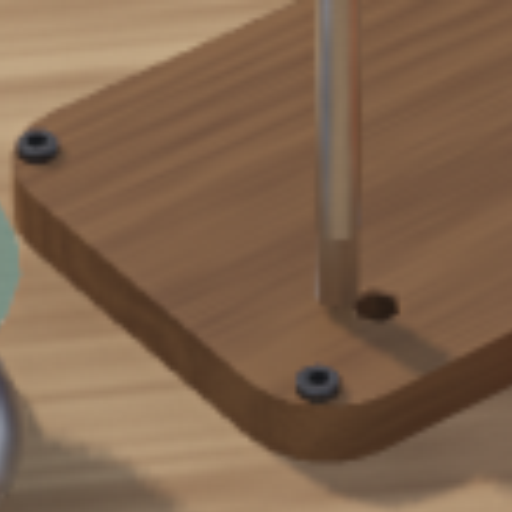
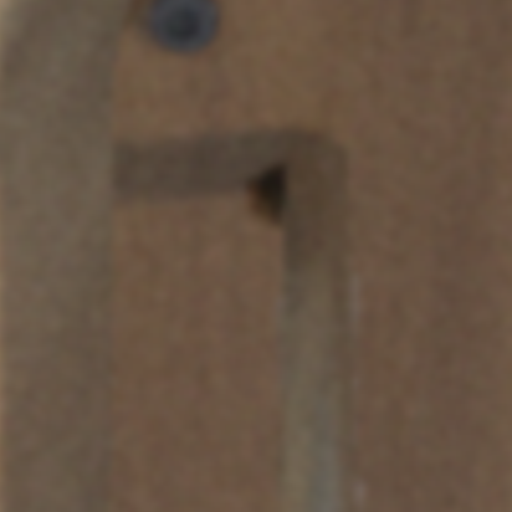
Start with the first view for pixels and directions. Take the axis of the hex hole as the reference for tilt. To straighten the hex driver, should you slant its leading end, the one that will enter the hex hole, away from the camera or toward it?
away
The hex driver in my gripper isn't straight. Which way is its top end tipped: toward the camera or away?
Away from the camera.
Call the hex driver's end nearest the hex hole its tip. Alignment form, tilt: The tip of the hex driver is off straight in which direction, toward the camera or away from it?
The tip is off straight by 2° toward the camera.
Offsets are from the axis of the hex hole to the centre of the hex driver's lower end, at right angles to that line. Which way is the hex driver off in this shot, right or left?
It's off to the left.
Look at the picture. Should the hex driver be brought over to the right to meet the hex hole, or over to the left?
right
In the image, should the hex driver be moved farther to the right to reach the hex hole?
Yes
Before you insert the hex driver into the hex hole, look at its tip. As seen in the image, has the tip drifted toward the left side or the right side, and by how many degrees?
The right side, 2 degrees
